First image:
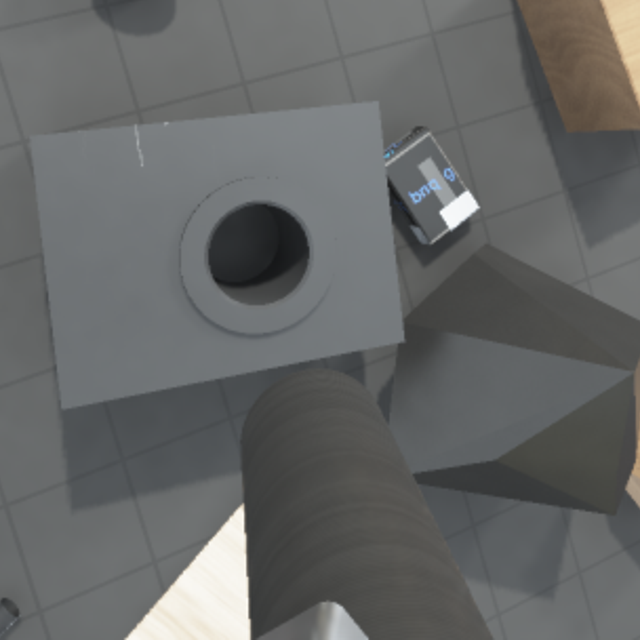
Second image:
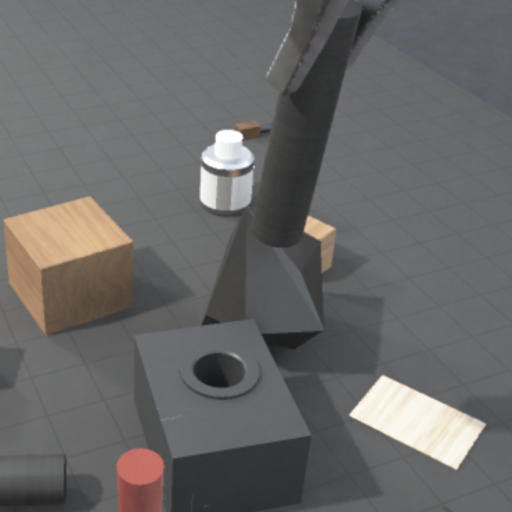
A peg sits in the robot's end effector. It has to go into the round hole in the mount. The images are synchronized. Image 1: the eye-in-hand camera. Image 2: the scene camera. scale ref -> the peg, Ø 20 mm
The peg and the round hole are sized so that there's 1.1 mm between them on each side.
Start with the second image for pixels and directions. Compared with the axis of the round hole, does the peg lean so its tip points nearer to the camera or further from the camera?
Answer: further
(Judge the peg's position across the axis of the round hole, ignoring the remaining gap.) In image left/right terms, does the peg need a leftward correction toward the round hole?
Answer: Yes
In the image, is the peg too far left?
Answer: No
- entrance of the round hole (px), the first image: (260, 255)
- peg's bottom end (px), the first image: (313, 439)
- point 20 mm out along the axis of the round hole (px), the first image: (277, 266)
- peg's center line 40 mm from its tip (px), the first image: (356, 602)
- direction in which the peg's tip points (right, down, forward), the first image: [-0.22, -0.05, 0.97]
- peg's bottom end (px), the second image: (276, 230)
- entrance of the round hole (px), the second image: (219, 368)
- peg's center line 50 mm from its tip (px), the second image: (302, 119)
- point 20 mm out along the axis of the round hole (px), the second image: (222, 332)
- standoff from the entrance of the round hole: 72.4 mm
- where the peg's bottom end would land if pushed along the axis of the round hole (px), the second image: (262, 372)
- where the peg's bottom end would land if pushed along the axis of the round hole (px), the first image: (239, 337)
